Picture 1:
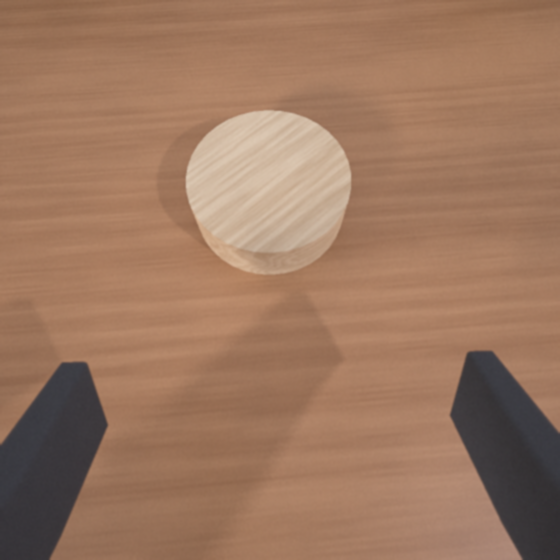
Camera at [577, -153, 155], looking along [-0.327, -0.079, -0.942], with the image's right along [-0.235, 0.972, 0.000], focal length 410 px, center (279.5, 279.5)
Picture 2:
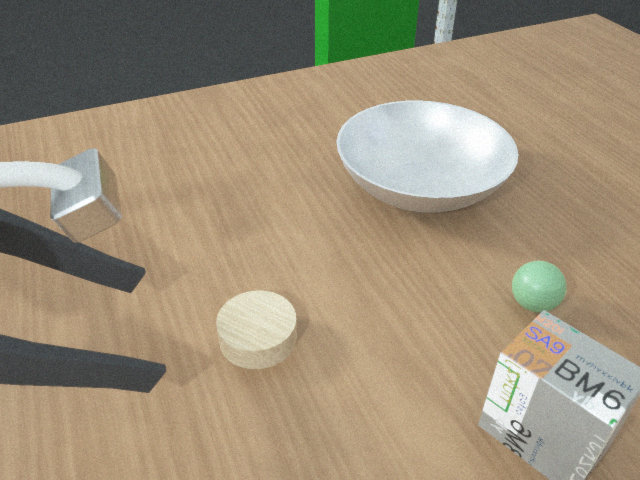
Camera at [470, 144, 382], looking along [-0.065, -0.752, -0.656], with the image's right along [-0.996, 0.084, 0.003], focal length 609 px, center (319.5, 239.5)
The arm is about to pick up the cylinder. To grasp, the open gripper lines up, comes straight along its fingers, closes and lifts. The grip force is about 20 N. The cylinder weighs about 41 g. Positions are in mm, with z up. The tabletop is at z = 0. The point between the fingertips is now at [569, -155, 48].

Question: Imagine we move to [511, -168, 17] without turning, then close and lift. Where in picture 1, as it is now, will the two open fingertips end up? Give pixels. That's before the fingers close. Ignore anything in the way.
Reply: [160, 238] and [404, 232]

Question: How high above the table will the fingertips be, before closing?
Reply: 17 mm

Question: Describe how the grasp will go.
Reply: It slips out of the fingers as they lift.

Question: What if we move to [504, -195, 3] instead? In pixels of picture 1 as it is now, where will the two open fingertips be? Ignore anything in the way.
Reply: [113, 221] and [332, 216]

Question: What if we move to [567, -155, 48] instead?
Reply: [100, 389] and [457, 379]
